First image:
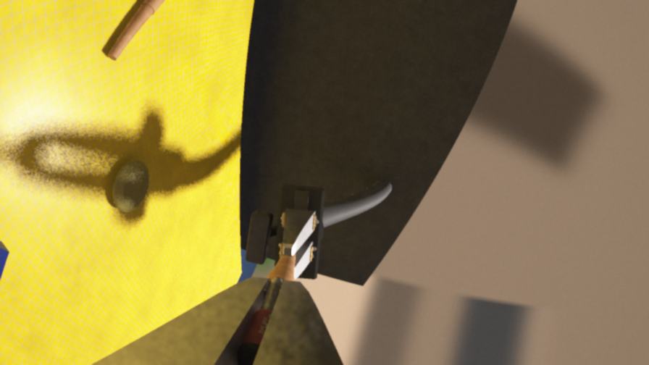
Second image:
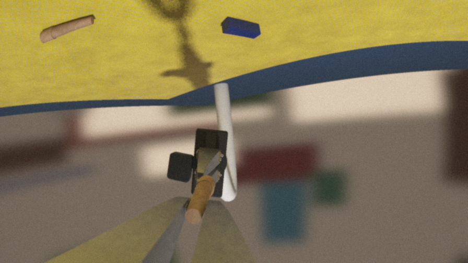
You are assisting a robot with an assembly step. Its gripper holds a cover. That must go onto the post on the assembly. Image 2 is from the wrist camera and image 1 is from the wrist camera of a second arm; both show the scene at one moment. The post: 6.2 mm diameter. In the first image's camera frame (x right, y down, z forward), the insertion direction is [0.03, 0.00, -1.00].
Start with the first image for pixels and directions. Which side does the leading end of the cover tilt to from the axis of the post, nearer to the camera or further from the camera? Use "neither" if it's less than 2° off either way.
neither

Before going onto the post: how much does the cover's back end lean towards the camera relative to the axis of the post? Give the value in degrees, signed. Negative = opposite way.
1

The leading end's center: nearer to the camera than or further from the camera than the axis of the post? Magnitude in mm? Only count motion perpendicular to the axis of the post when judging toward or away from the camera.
7.9 mm further

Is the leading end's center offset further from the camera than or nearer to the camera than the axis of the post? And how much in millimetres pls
7.9 mm further

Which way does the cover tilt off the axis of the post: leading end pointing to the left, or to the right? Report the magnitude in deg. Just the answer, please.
1° left
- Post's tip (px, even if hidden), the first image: [277, 281]
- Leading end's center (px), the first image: [276, 293]
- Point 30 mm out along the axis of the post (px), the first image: [282, 265]
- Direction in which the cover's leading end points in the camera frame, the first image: [0.01, 0.02, -1.00]
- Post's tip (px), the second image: [198, 182]
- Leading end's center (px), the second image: [206, 183]
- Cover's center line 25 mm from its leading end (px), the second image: [203, 190]
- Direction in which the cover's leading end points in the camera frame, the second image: [-0.01, 0.00, 1.00]
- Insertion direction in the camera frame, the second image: [-0.03, 0.01, 1.00]
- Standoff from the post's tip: 2.0 mm
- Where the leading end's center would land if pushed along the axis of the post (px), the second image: [206, 182]
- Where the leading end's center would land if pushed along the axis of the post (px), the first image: [276, 295]

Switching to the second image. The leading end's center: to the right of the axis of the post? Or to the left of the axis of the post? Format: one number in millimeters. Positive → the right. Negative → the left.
8.0

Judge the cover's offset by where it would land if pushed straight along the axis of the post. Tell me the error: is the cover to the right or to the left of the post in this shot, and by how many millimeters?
To the right, 8.0 millimeters
